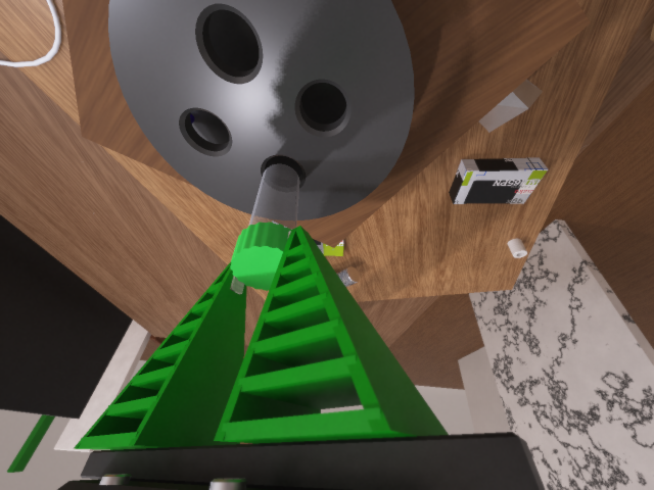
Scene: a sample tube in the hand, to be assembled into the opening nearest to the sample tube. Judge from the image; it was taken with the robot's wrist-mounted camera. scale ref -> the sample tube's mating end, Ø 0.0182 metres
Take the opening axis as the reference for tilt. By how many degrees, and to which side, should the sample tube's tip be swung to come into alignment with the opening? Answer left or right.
2.7 degrees, right

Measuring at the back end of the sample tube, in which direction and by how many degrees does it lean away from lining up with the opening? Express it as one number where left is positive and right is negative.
-2.7°

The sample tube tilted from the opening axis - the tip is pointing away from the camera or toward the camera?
Away

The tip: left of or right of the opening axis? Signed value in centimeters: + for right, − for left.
-0.02

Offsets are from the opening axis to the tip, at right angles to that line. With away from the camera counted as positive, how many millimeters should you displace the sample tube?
-1.5 mm

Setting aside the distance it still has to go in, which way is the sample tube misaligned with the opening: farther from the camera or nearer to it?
Farther

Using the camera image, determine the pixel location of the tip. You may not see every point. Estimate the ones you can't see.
(281, 180)

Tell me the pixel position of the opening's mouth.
(283, 174)

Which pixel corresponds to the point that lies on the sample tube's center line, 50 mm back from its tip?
(269, 252)

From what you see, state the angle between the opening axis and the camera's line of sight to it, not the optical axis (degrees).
38.7°

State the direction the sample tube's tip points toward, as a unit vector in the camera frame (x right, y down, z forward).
[-0.04, -0.69, 0.72]

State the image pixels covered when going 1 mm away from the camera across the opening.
1.6

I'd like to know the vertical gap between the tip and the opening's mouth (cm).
0.26 cm

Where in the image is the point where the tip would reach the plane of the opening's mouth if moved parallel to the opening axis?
(282, 176)
